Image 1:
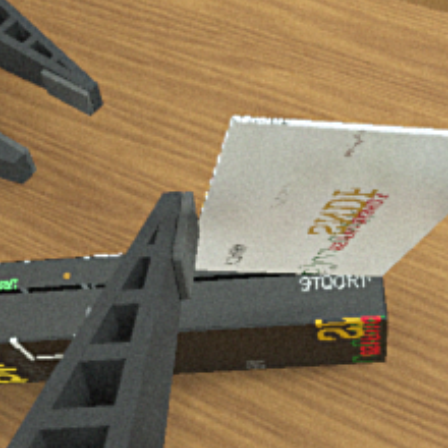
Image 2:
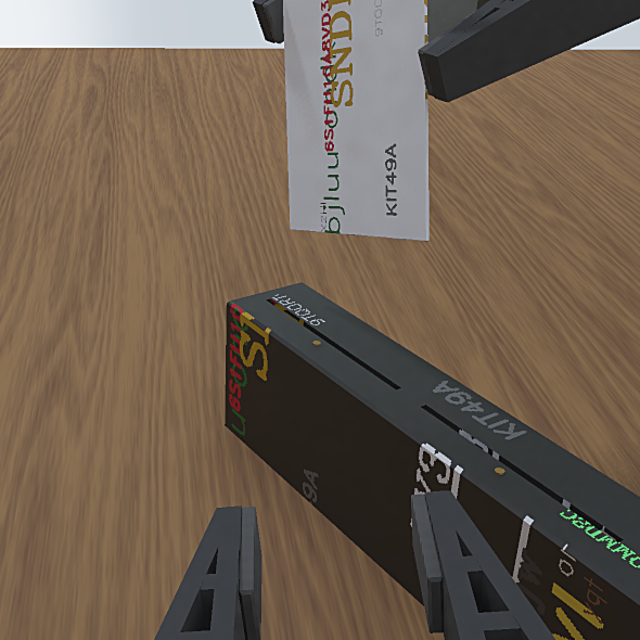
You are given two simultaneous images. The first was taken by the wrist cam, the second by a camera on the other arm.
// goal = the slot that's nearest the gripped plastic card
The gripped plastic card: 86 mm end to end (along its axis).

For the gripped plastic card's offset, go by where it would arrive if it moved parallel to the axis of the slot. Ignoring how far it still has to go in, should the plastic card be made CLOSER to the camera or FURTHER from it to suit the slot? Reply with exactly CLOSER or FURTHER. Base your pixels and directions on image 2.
CLOSER
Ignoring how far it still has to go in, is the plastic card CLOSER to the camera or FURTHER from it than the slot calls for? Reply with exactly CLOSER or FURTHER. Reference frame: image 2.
FURTHER
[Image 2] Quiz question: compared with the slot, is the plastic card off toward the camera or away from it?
Away from it
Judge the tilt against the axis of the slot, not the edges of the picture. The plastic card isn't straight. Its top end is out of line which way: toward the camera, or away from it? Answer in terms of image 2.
away
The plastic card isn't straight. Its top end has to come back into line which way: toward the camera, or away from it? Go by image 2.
toward
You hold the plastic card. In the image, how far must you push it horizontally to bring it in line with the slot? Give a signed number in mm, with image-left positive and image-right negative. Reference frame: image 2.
+4.4 mm
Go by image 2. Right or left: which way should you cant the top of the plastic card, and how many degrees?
Right, 5 degrees
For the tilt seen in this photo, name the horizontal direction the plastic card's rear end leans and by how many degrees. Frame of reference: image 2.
Left, 5°
